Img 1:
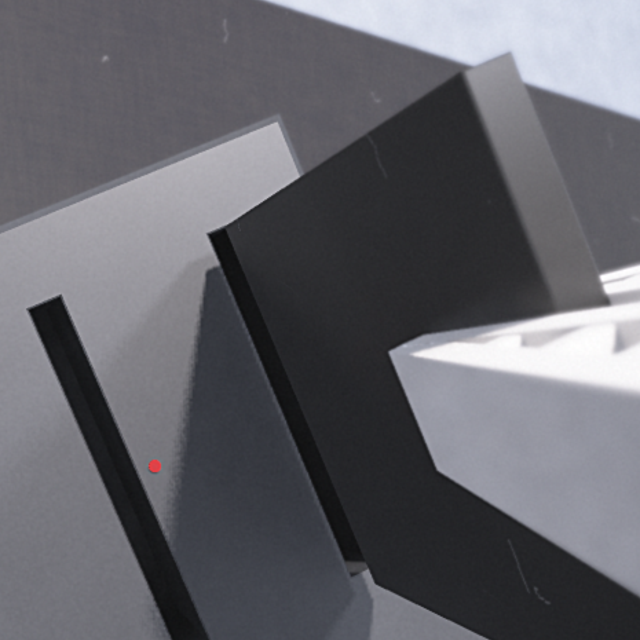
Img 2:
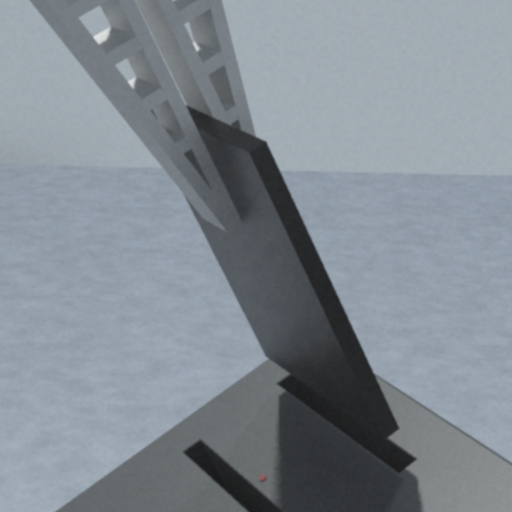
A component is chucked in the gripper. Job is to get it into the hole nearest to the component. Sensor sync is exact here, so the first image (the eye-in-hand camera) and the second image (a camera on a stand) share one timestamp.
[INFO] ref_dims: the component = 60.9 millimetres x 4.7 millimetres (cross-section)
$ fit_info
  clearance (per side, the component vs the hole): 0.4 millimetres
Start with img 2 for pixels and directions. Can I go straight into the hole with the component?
Yes. It's lined up and straight, so slide it straight in.

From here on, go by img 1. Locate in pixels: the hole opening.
[295, 401]

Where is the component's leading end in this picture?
[313, 401]

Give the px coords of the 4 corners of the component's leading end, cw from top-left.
[224, 226], [251, 215], [400, 571], [374, 583]

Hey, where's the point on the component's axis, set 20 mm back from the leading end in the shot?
[357, 403]

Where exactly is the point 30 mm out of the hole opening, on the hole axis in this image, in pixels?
[358, 406]

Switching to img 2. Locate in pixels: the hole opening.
[342, 418]

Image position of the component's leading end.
[328, 390]

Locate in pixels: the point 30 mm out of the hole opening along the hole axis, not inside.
[299, 330]

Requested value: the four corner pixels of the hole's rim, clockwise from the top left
[277, 383], [293, 371], [416, 459], [398, 472]

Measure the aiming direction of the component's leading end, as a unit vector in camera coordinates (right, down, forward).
[0.33, 0.82, 0.47]

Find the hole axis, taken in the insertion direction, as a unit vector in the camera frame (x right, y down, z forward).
[0.33, 0.81, 0.48]

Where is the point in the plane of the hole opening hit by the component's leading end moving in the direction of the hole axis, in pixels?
[342, 418]

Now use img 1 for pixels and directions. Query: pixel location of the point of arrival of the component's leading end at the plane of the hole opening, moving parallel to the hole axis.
[295, 400]
